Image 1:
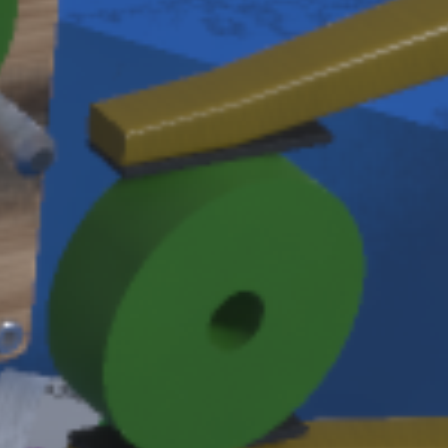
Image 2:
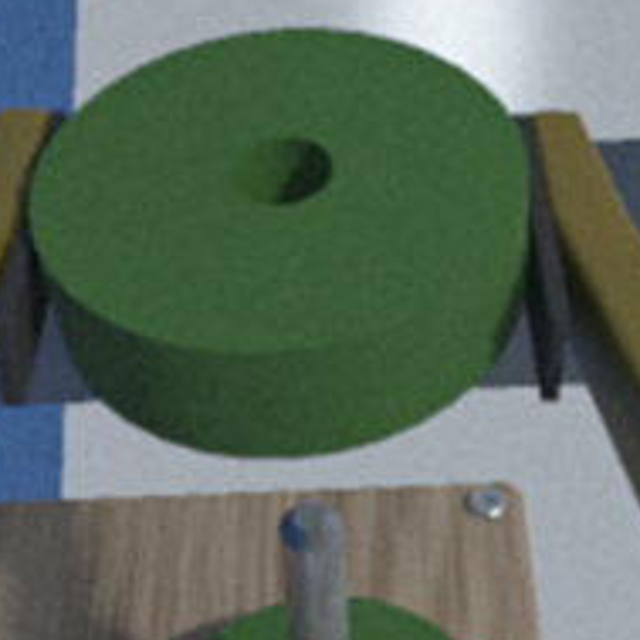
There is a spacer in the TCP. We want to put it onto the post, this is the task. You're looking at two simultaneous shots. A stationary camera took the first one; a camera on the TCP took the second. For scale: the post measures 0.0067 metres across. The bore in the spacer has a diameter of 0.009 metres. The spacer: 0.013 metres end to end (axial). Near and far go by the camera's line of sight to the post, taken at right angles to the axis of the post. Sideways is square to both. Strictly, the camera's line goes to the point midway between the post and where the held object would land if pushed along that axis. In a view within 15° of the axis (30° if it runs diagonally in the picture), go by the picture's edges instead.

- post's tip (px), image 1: [41, 160]
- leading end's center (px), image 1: [175, 271]
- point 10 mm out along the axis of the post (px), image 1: [81, 194]
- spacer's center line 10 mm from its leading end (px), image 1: [221, 310]
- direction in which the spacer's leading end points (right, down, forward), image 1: [-0.45, -0.36, 0.82]
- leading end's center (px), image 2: [294, 280]
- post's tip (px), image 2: [309, 516]
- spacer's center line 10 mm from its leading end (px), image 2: [283, 196]
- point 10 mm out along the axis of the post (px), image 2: [304, 449]
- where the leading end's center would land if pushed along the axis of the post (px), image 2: [311, 518]
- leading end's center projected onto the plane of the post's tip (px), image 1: [43, 158]
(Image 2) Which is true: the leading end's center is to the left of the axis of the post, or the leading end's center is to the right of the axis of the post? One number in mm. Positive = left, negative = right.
-0.2
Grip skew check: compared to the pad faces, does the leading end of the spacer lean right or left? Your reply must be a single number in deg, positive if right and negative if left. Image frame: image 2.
4
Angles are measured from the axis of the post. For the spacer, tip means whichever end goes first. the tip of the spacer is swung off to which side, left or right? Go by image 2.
right
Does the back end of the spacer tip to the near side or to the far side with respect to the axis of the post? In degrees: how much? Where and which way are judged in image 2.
near side, 3°
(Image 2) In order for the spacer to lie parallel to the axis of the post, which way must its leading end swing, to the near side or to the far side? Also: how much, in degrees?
near side, 3°
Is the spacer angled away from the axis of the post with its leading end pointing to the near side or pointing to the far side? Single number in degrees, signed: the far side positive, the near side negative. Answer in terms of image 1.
-4
